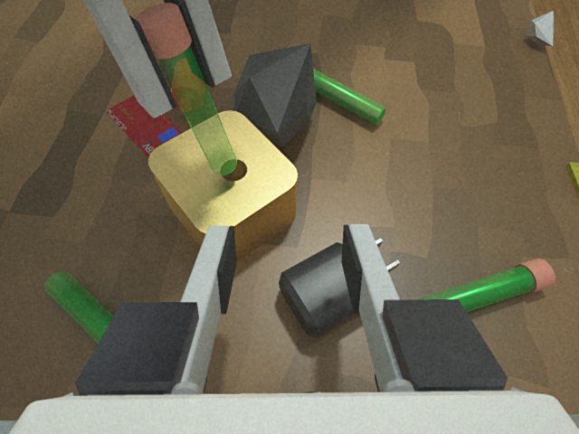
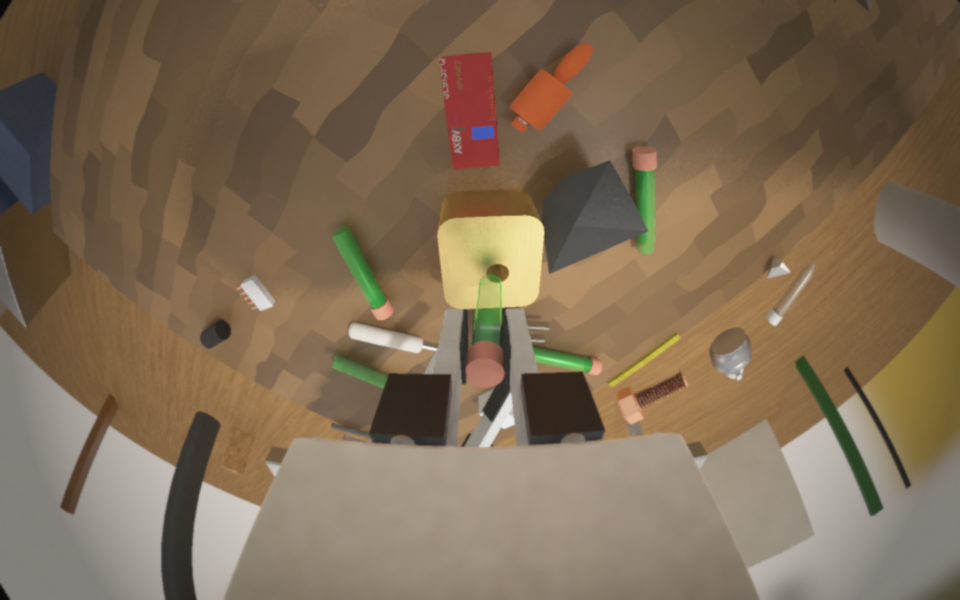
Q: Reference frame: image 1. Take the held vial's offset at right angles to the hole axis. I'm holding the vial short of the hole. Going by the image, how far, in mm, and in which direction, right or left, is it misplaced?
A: 3.4 mm, left
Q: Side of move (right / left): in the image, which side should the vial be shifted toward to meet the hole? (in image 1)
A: Right
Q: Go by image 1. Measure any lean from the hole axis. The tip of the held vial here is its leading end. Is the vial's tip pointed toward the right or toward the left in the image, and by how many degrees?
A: Toward the right, 8°
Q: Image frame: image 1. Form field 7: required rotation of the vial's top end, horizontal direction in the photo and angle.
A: Right, 8°
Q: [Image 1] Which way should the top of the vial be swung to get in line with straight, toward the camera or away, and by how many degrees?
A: Toward the camera, 7°
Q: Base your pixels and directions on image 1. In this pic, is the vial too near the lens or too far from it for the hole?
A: Too near
